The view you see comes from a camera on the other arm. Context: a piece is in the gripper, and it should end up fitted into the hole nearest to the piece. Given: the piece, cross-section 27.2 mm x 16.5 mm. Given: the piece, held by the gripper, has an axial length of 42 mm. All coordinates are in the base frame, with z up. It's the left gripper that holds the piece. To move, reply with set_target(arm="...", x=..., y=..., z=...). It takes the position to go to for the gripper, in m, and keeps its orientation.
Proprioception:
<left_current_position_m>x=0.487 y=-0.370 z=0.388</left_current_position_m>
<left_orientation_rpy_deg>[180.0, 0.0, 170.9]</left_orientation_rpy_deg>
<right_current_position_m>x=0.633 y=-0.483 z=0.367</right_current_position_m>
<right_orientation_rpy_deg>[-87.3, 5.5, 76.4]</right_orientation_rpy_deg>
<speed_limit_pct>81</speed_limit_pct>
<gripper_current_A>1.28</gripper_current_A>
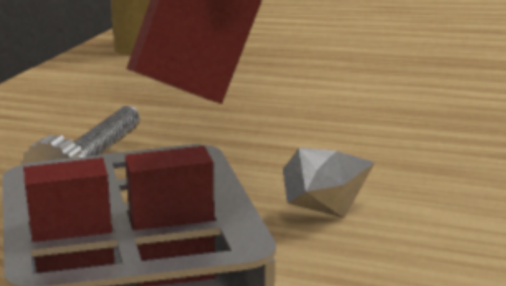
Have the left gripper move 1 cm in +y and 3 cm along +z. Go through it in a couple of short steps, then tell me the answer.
Now at x=0.487 y=-0.370 z=0.388
Move by x=0.000 y=0.010 z=0.030
x: 0.487 + 0.000 = 0.487
y: -0.370 + 0.010 = -0.360
z: 0.388 + 0.030 = 0.418
Final answer: set_target(arm="left", x=0.487, y=-0.360, z=0.418)
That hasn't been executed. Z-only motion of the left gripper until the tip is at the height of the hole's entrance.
set_target(arm="left", x=0.487, y=-0.370, z=0.337)
